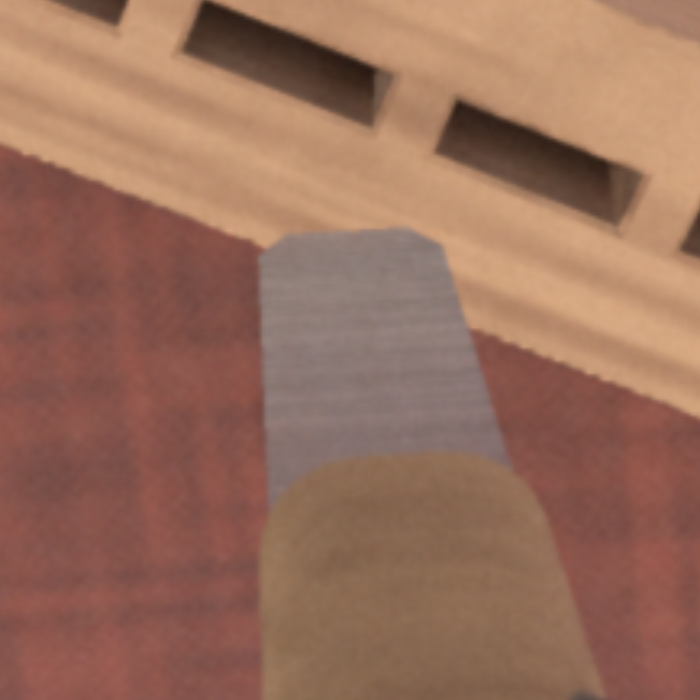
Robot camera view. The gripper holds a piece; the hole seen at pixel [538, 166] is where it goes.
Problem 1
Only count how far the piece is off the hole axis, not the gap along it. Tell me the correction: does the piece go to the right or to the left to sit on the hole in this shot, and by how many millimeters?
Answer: To the right, 15.2 millimeters
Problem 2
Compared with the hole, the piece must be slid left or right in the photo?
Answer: Right
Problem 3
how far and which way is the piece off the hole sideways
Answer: 15.2 mm left
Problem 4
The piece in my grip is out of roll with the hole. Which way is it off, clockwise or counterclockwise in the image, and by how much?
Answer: Counterclockwise, by 25°.
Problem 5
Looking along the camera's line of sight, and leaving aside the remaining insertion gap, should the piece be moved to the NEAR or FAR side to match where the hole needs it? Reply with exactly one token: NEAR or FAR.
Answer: NEAR
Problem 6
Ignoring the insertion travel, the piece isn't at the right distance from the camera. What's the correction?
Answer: Bring it closer to the camera.
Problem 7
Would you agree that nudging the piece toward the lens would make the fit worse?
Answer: No
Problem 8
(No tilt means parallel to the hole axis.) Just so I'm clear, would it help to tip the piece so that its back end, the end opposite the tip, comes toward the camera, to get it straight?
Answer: No
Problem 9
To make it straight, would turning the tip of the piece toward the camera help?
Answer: Yes
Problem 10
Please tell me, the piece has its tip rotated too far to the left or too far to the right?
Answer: Too far to the left.
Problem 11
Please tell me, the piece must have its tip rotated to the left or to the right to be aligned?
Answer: To the right.
